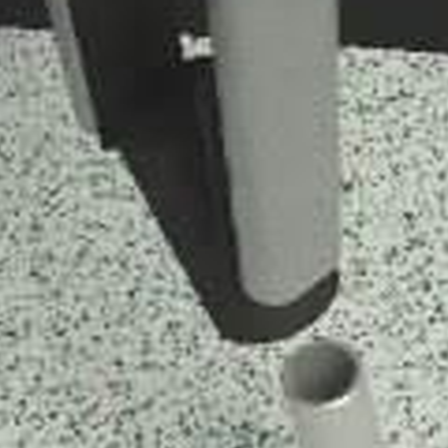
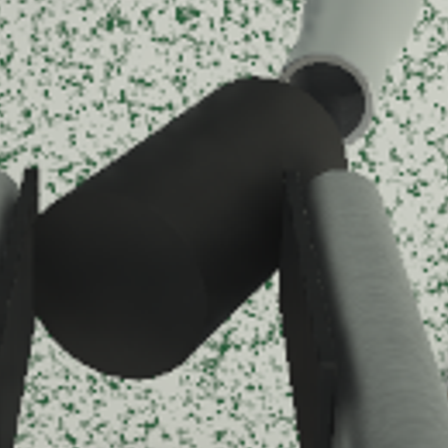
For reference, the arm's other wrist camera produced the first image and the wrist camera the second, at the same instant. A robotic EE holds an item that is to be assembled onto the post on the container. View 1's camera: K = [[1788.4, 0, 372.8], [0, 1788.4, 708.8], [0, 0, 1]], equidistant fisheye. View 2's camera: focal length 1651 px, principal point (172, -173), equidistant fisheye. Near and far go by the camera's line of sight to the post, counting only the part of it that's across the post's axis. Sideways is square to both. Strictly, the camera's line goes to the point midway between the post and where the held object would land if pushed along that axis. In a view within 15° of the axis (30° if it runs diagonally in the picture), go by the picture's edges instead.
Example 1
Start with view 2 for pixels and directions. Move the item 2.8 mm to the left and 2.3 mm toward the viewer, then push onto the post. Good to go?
No. That move goes the wrong way. Tilt the item's tail end 13 degrees to the right and 6 degrees toward the viewer, pivoting on its leading end. Move the item 2.8 mm to the right and 2.3 mm toward the viewer. Then push it straight on.
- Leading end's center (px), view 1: (276, 297)
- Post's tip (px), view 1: (321, 372)
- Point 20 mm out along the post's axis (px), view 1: (291, 274)
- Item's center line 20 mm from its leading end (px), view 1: (213, 174)
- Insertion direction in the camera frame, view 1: [0.15, 0.41, 0.90]
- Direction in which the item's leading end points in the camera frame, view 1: [0.31, 0.54, 0.78]
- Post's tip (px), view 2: (322, 103)
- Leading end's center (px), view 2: (267, 158)
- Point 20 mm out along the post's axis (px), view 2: (293, 173)
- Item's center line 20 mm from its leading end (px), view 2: (173, 236)
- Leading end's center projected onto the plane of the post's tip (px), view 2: (289, 111)
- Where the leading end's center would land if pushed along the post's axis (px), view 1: (297, 362)
